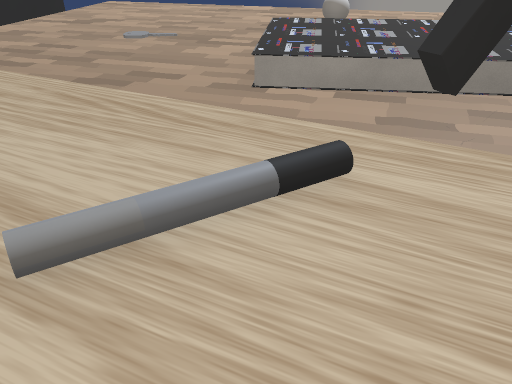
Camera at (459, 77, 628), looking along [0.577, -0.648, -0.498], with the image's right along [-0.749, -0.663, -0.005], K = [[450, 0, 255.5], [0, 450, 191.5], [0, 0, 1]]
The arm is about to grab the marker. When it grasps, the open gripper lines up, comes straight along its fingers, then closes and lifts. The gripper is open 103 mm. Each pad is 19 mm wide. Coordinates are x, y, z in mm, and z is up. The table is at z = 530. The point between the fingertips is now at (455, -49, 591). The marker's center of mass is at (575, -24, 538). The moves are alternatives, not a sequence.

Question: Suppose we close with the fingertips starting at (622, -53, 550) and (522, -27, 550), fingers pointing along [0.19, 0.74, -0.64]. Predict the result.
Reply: It slips out of the fingers as they lift.

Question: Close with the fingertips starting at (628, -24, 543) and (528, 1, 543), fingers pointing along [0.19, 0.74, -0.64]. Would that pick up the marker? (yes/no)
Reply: yes

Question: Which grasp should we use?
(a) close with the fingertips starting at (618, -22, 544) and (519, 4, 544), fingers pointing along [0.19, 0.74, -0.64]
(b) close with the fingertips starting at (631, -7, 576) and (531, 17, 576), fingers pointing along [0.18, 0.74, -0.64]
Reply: (a)

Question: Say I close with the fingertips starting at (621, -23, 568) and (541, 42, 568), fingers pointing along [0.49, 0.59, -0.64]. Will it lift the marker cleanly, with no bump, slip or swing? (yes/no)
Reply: no

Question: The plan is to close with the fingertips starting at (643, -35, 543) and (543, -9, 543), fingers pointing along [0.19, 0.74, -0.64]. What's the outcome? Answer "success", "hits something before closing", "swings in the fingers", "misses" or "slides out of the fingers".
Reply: success
